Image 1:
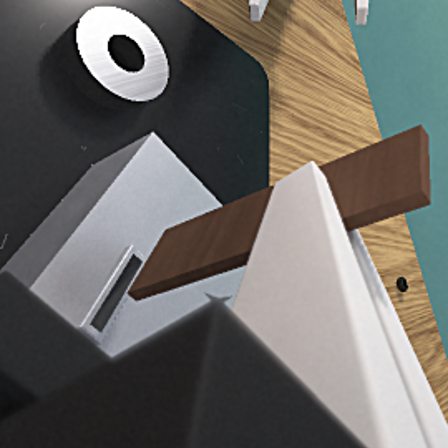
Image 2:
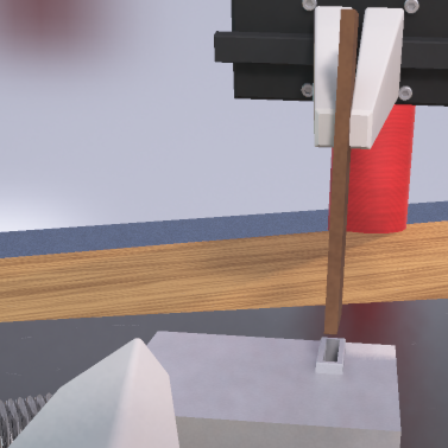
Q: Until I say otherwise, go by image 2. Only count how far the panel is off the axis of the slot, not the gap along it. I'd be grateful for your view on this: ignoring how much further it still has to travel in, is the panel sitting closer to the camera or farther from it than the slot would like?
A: closer
